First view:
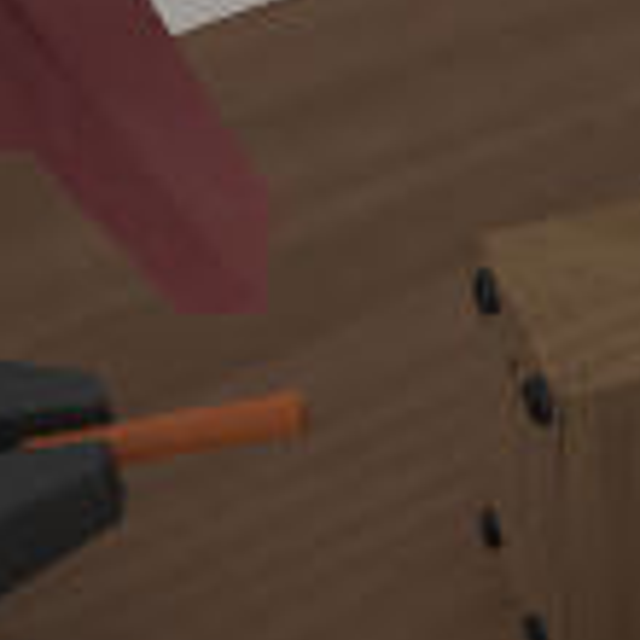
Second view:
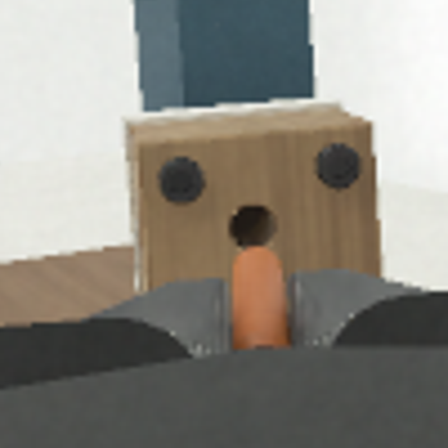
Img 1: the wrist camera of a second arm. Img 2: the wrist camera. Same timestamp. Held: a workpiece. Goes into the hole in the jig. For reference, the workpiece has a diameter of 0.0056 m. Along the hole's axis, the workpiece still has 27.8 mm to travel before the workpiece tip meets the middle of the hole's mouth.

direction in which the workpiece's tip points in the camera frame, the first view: [0.96, -0.17, 0.21]
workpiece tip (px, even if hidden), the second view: x=256, y=269
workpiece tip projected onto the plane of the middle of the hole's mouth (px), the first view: x=507, y=362
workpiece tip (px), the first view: x=306, y=411
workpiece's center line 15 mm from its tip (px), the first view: x=193, y=431

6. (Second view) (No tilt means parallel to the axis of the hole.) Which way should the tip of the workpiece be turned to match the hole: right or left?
Left

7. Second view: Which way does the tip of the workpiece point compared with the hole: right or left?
Right

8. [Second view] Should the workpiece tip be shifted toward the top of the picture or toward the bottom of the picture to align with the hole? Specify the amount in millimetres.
0.3 mm up
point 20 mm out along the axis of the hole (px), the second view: x=272, y=254
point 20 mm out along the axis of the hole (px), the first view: x=369, y=412
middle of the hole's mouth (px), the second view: x=253, y=227
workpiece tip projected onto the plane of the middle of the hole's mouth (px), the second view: x=231, y=230
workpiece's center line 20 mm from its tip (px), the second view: x=259, y=312
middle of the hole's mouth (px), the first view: x=514, y=376

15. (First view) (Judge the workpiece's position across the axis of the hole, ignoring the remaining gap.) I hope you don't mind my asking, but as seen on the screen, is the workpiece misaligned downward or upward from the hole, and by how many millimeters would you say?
Upward, 2.0 mm

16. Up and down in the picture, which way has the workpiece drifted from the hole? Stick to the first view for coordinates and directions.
Up
